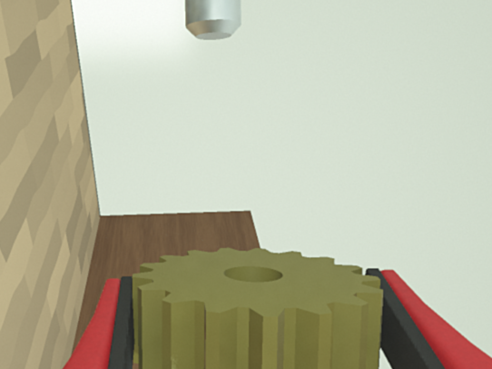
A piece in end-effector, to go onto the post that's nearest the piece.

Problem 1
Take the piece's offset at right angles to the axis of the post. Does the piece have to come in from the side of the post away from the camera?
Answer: No
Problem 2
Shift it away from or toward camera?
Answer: Away
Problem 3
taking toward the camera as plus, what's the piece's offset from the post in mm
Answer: +5.2 mm
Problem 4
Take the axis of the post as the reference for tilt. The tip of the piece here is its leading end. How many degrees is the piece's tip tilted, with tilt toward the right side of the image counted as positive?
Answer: 2°
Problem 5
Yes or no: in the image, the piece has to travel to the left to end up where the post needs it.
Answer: Yes
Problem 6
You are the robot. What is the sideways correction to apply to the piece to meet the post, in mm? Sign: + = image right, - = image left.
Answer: -6.2 mm
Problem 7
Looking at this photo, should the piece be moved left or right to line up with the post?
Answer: It should be moved left.
